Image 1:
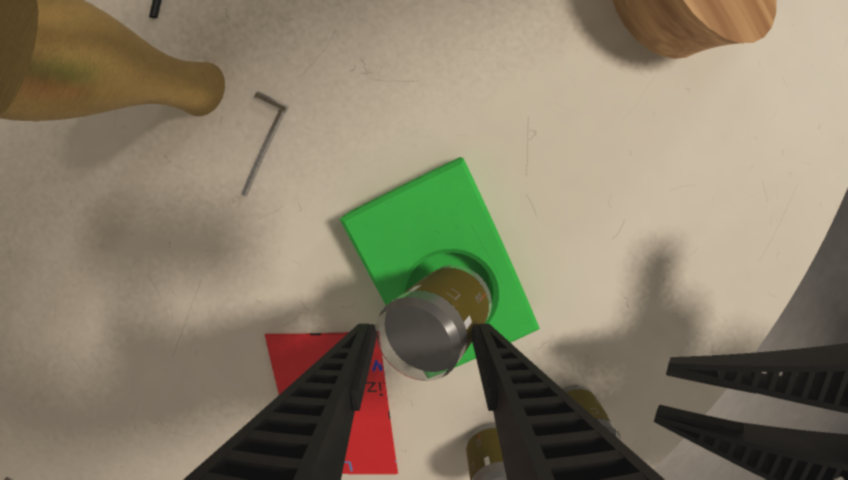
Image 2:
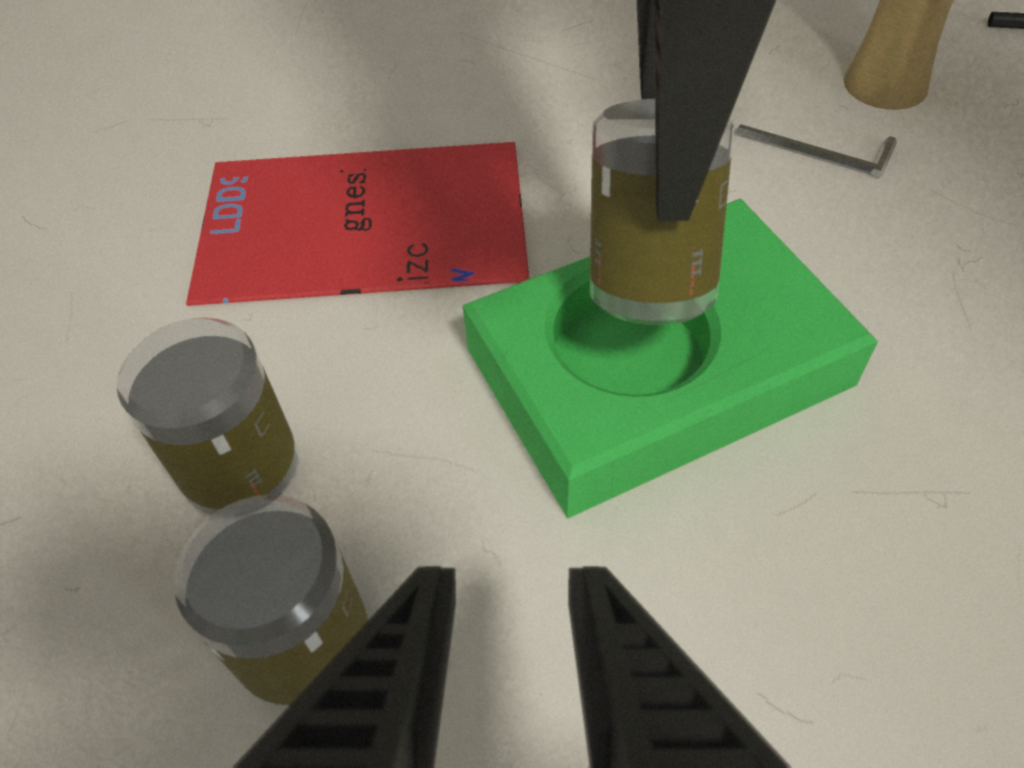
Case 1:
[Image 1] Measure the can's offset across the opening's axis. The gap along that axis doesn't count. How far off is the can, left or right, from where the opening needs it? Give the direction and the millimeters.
2.8 mm right

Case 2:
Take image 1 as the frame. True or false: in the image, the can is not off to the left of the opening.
True

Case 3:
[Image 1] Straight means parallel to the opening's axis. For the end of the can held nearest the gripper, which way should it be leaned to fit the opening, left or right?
right

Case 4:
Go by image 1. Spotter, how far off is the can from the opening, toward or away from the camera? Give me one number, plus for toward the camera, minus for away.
+2.9 mm
